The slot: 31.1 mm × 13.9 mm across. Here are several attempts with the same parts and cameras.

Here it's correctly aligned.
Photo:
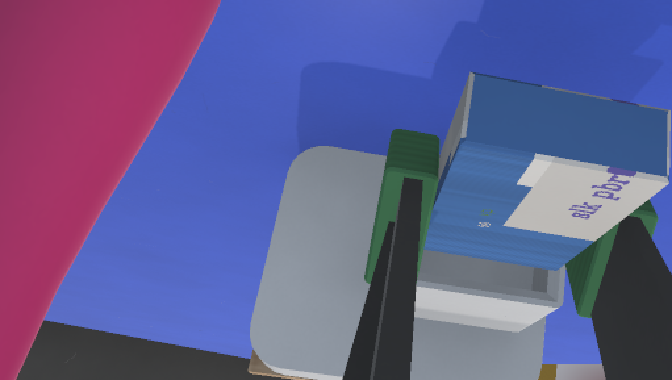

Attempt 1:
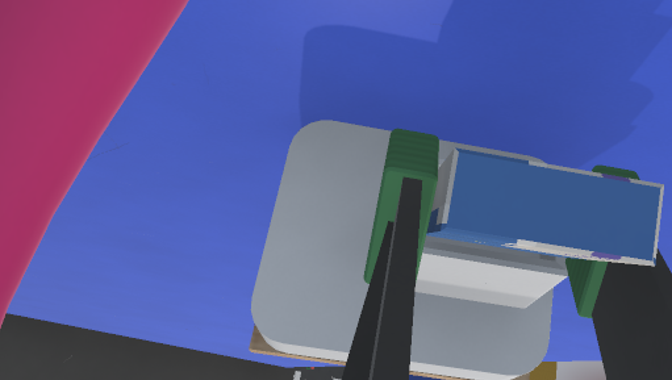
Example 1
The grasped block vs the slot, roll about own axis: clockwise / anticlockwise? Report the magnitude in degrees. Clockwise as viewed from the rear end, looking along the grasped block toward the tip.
0°
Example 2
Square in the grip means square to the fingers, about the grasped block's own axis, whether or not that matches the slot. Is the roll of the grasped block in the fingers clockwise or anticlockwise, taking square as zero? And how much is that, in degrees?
0°
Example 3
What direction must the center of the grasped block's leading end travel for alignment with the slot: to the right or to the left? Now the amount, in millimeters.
left, 0.3 mm
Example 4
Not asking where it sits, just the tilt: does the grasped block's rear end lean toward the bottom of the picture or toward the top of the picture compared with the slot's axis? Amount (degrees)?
down, 14°
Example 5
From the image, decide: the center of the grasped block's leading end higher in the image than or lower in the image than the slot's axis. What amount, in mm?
lower, 2.2 mm
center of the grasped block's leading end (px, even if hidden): (492, 219)
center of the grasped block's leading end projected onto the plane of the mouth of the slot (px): (488, 224)

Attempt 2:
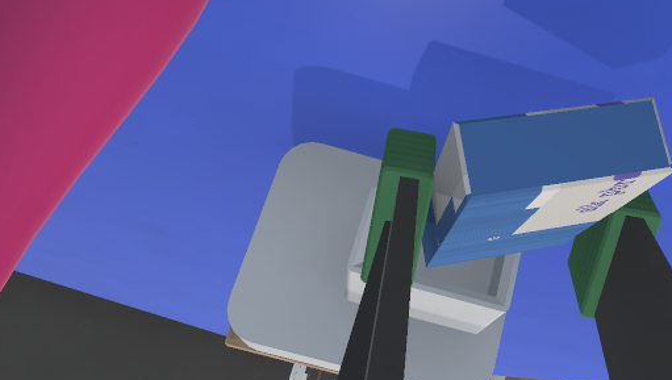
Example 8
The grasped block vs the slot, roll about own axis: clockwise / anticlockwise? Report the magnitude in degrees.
anticlockwise, 24°
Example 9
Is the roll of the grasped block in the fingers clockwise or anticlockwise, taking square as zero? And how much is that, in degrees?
anticlockwise, 18°
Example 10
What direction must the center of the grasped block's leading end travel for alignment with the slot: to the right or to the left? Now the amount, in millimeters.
left, 7.1 mm
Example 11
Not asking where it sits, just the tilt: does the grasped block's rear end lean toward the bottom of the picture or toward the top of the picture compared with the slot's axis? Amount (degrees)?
down, 4°
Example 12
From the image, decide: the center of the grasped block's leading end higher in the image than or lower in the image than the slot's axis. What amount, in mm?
lower, 2.1 mm
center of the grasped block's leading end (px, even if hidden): (490, 230)
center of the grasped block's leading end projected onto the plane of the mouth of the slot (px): (469, 258)

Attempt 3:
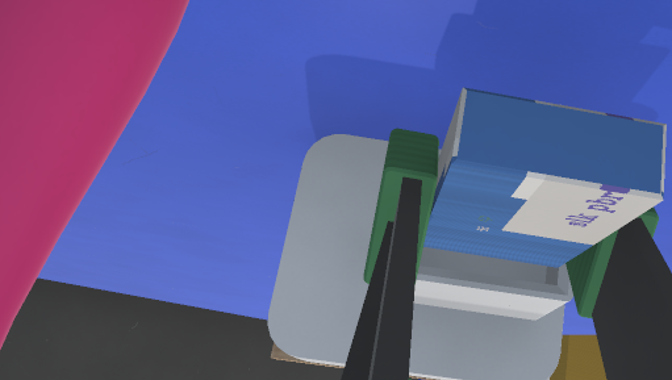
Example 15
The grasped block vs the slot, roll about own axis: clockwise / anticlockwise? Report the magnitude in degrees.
0°
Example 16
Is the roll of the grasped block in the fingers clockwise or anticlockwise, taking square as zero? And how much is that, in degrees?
0°
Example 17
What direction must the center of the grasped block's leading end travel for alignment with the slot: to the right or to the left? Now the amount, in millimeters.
right, 0.1 mm
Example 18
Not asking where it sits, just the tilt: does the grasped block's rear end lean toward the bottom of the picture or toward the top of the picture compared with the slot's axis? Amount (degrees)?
0°
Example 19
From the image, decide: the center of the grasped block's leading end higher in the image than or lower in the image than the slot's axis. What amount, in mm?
higher, 0.3 mm
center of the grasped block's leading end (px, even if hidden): (491, 231)
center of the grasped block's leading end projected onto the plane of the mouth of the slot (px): (487, 238)
